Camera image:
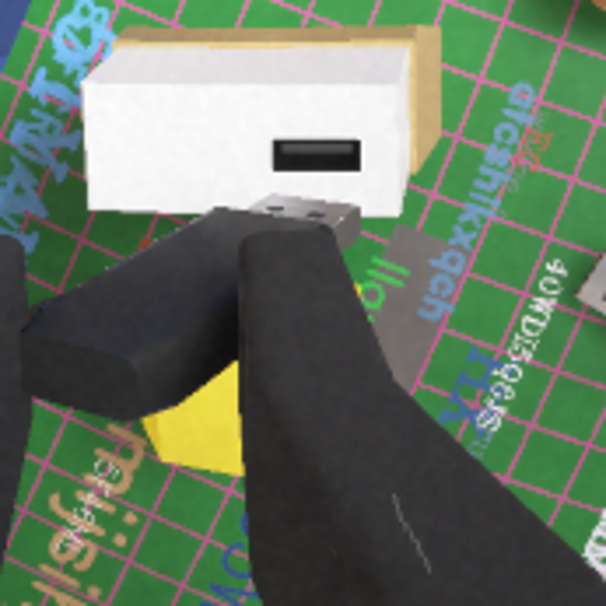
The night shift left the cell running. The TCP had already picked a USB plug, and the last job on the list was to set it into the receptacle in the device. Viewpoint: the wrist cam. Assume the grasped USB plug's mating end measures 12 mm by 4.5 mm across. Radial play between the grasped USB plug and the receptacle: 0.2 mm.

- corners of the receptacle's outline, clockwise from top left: (270, 138), (360, 139), (361, 171), (271, 171)
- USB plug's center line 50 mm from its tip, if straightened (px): (240, 411)

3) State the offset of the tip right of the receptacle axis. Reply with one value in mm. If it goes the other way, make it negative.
2.7
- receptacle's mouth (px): (315, 155)
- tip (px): (315, 215)
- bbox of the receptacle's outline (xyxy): [270, 138, 361, 171]

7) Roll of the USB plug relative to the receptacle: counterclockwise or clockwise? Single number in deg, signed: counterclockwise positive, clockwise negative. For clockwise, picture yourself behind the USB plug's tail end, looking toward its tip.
-2
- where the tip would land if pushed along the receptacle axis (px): (337, 155)

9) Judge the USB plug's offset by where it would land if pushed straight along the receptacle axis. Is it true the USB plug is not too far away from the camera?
Yes

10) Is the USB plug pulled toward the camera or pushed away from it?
pulled
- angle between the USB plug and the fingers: 30°
